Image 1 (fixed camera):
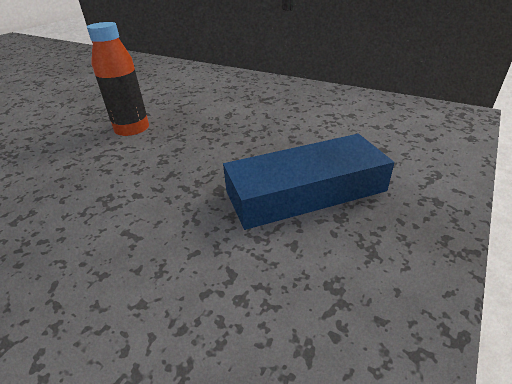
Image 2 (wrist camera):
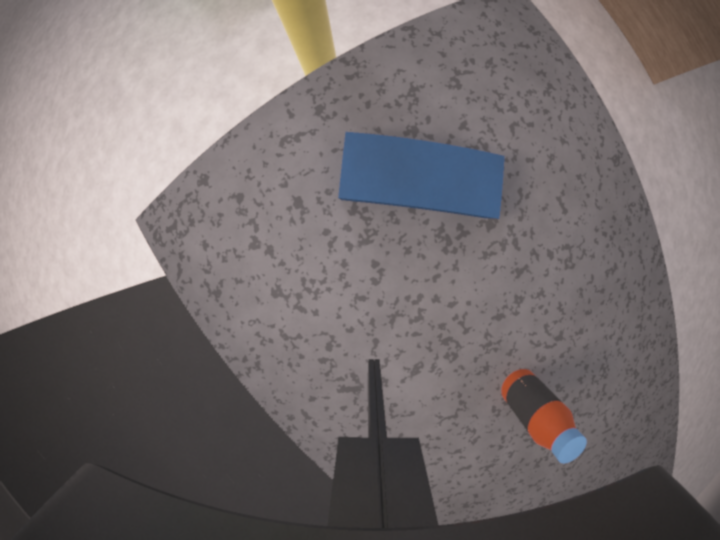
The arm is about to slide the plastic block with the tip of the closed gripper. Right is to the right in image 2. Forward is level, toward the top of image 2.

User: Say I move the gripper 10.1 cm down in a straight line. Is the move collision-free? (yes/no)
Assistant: yes
